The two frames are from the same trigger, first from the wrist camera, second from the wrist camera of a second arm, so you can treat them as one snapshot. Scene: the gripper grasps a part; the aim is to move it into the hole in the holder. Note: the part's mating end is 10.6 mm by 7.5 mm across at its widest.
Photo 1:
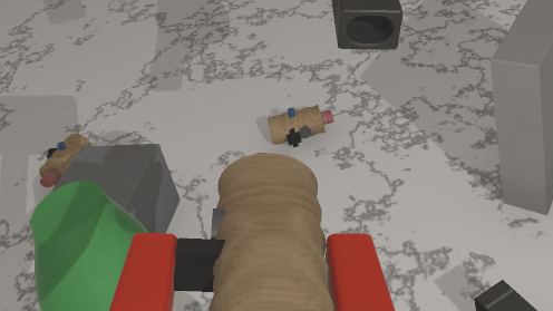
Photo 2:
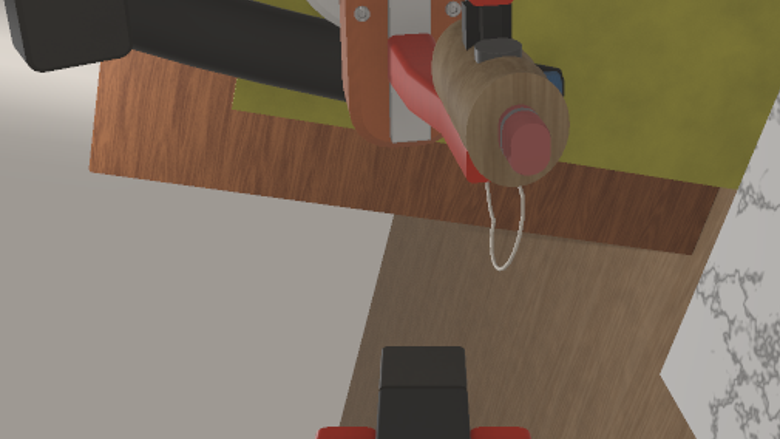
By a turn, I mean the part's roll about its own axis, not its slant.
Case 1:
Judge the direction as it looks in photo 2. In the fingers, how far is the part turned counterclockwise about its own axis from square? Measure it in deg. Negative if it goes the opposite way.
3
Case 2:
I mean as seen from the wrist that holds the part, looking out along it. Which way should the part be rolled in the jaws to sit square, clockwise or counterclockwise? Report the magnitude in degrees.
Counterclockwise, 3°
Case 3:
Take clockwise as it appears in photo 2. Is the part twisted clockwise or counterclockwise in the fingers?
Counterclockwise
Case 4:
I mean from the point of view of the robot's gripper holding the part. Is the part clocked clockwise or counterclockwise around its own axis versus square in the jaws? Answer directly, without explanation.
Clockwise
